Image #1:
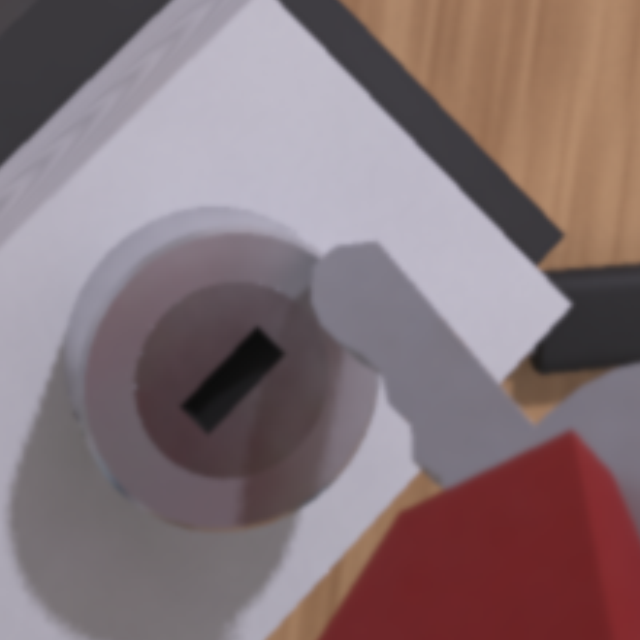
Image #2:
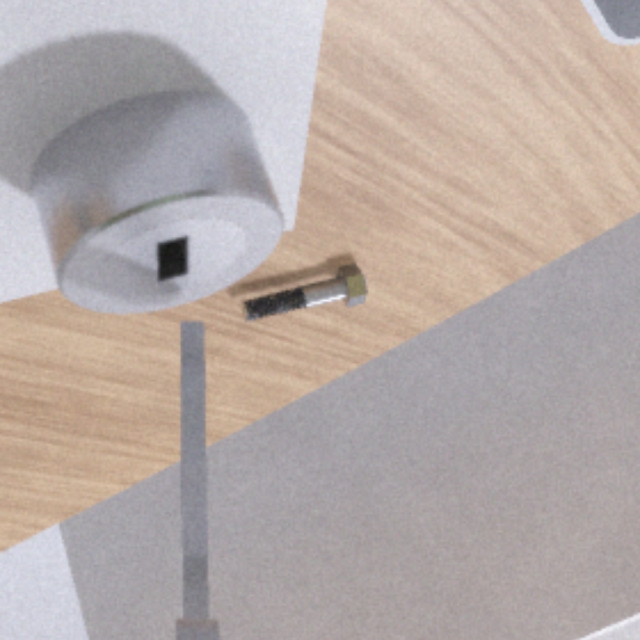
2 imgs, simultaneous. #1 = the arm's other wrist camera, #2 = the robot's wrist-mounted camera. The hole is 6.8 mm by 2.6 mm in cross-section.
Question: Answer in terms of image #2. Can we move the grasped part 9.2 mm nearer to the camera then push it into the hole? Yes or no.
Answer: No. Tilt the grasped part's tail end 14.3° to the right and 8.0° further from the camera, pivoting on its leading end. Then make that move, and slide it straight in.
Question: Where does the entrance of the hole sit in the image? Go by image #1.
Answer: [232, 379]
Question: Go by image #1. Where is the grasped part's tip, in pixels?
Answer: [333, 266]
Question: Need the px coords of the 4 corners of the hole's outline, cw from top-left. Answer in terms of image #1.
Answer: [257, 324], [286, 353], [208, 435], [178, 406]
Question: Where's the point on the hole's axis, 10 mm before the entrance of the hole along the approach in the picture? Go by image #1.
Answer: [261, 415]
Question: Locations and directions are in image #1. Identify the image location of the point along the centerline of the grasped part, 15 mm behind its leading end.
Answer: [417, 374]
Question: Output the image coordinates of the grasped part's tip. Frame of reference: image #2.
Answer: [192, 327]
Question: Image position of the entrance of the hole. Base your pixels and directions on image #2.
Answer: [173, 258]
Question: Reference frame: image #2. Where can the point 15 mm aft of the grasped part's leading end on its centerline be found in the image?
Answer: [193, 488]
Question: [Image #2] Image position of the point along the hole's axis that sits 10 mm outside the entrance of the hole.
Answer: [207, 369]
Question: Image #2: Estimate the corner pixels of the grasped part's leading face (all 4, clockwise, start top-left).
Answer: [180, 321], [203, 321], [203, 332], [180, 332]
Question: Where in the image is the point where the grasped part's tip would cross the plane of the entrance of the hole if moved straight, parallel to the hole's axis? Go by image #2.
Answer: [184, 304]
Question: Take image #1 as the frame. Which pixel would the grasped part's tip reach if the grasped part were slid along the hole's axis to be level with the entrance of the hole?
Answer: [325, 260]
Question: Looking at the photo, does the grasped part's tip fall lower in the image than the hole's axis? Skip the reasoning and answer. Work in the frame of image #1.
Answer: No
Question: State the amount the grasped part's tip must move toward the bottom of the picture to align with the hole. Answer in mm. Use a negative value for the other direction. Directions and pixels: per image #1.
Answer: 7.1
